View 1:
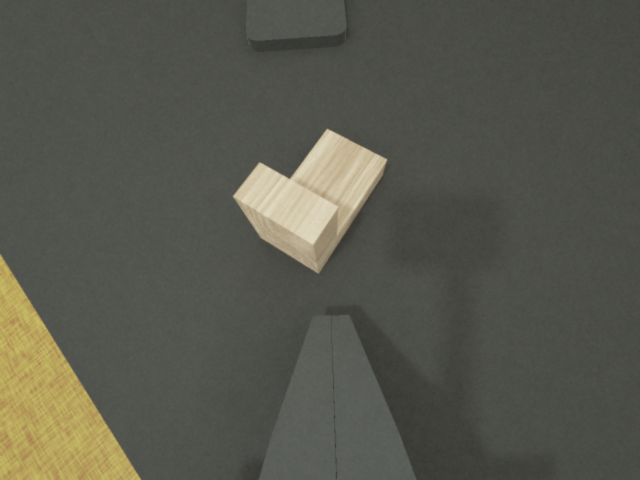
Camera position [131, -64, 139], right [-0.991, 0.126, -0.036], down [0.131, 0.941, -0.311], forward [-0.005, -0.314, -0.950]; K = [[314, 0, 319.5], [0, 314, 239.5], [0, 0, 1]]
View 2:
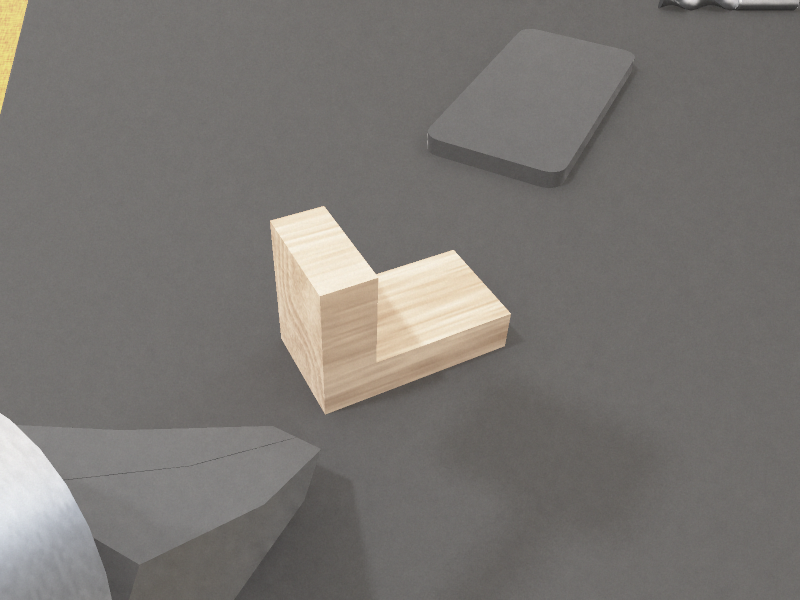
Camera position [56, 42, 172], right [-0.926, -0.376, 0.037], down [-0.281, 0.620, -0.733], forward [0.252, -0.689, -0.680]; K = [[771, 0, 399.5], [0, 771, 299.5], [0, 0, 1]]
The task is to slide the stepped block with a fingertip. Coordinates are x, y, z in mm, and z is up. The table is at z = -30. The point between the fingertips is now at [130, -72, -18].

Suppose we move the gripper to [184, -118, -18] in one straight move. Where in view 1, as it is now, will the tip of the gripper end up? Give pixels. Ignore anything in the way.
[217, 248]

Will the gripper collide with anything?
No

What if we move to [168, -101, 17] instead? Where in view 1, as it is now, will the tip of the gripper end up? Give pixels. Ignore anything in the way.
[227, 258]

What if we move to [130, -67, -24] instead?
[332, 336]
